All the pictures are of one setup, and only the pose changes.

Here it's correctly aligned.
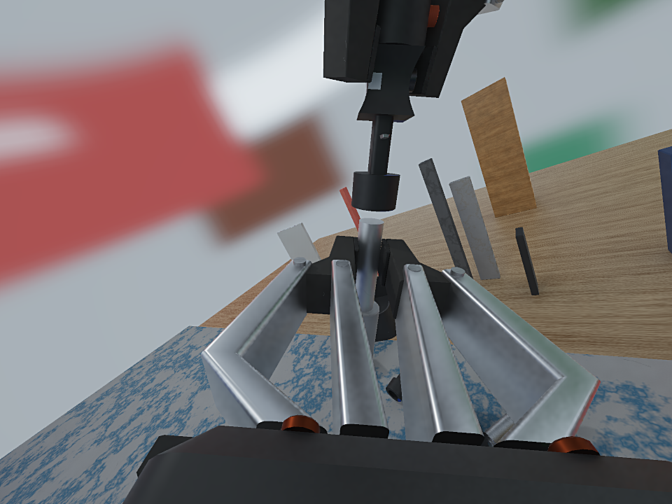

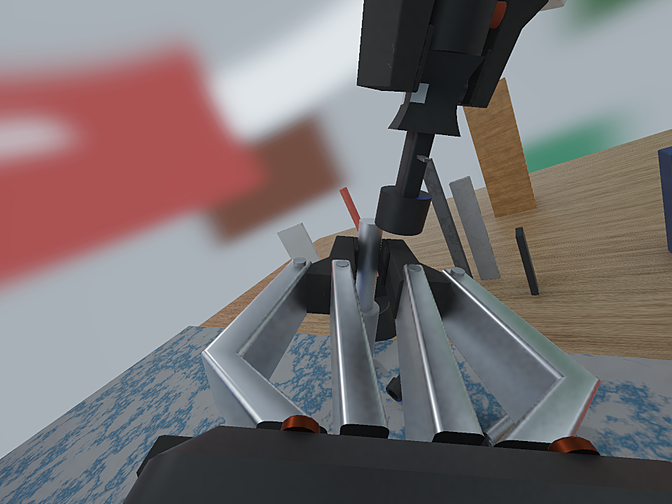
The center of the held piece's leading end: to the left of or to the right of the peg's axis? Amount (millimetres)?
11.7 mm right

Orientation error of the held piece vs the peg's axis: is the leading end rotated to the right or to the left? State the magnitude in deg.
4 degrees left

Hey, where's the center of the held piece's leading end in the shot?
(398,226)

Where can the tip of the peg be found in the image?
(371,221)

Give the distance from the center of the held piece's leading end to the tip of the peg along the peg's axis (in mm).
1.3

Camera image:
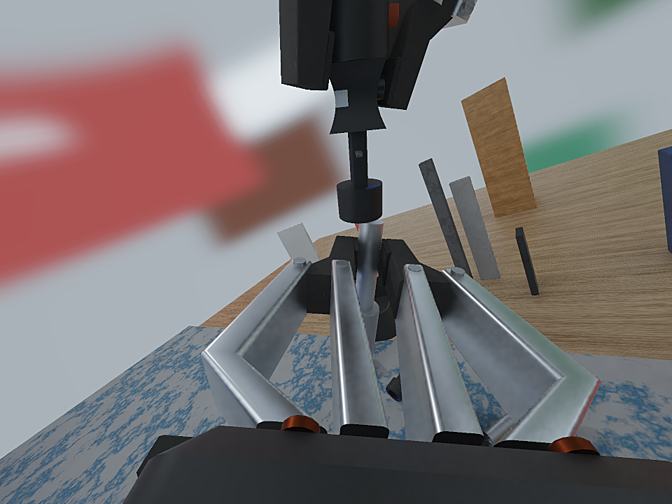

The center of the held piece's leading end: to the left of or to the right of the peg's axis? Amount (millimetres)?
5.3 mm left

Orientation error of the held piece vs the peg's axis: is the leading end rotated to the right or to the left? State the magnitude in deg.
7 degrees right

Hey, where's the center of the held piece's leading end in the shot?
(360,215)

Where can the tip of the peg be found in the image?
(371,221)

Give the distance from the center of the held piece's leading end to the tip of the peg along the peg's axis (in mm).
2.3

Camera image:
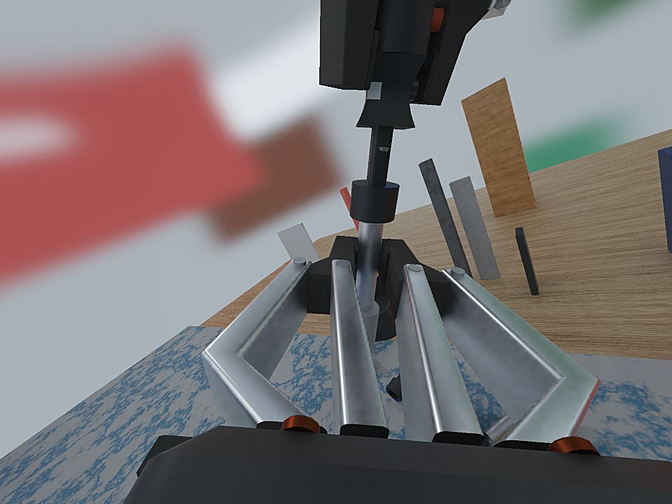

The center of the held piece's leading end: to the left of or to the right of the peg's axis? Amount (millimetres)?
0.2 mm left

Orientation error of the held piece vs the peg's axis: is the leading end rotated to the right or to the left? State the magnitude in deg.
1 degree left

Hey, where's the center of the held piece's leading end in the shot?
(371,216)

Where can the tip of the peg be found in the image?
(371,221)

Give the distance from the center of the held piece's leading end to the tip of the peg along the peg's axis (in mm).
3.0

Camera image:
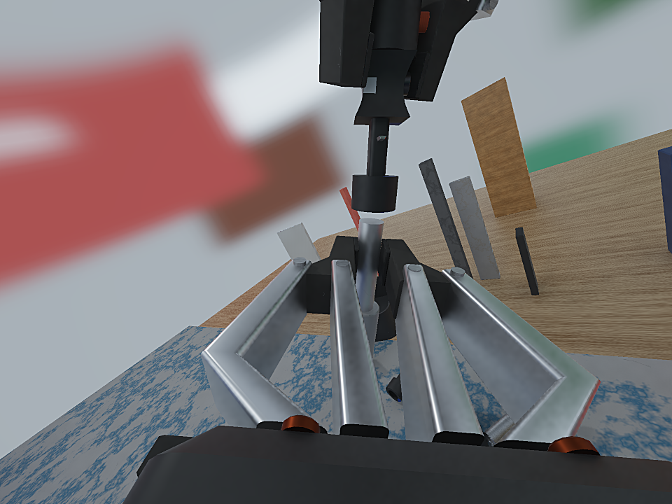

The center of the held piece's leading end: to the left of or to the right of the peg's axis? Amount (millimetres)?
0.1 mm right

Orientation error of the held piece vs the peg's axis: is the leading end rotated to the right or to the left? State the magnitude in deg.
2 degrees right

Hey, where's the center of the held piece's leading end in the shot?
(373,208)

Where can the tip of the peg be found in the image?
(371,221)

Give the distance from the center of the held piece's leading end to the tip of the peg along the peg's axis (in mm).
5.7

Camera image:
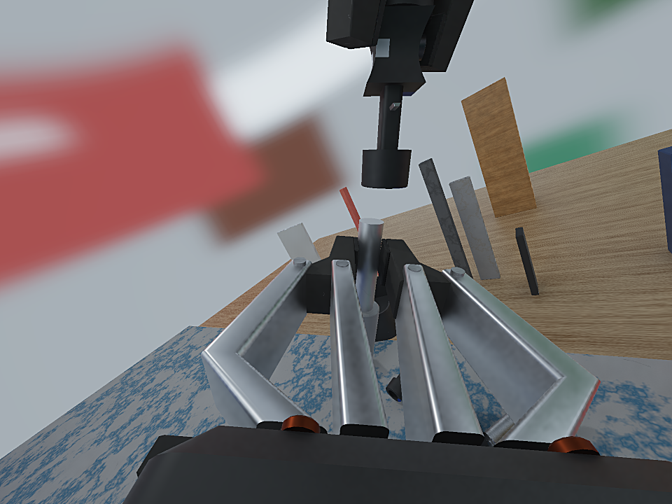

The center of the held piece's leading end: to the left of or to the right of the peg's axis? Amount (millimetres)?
3.8 mm right

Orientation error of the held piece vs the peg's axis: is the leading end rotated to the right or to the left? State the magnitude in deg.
3 degrees right

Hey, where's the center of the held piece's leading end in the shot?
(384,185)

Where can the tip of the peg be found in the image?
(371,221)

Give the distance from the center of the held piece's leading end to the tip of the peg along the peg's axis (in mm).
16.2

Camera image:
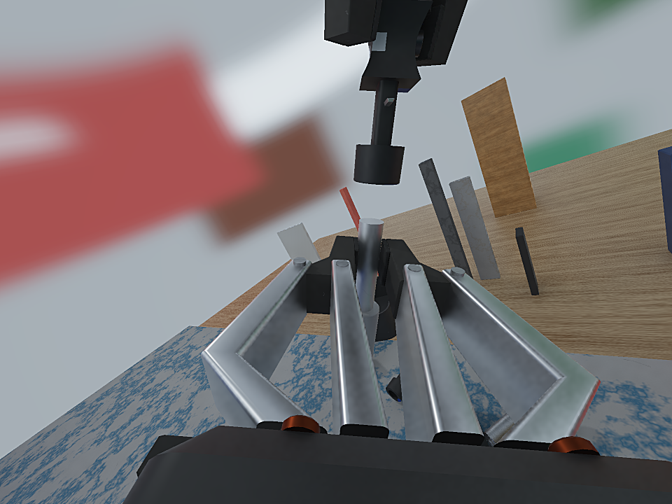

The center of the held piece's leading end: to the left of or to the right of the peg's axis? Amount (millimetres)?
0.2 mm right

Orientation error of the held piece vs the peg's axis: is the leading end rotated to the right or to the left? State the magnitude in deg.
0 degrees

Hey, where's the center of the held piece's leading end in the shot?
(376,182)

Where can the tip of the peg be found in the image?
(371,221)

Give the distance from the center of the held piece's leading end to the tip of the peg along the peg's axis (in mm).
17.7

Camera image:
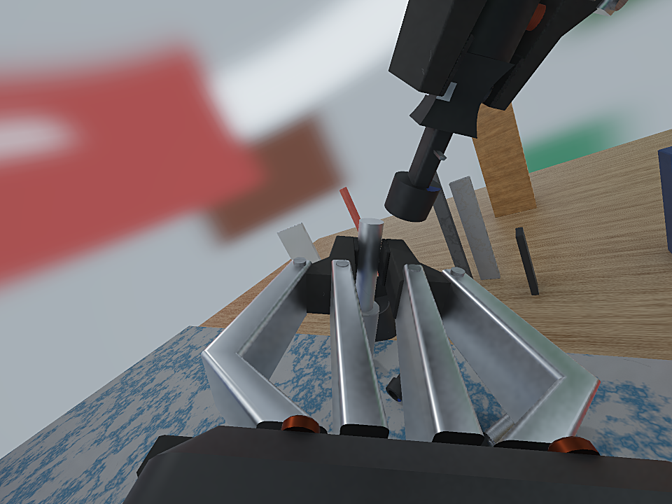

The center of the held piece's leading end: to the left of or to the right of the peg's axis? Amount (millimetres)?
14.6 mm right

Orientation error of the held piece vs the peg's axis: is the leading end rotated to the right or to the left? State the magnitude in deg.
11 degrees left

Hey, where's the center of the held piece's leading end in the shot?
(405,210)

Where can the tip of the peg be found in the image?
(371,221)

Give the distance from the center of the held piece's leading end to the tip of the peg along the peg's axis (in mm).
5.6
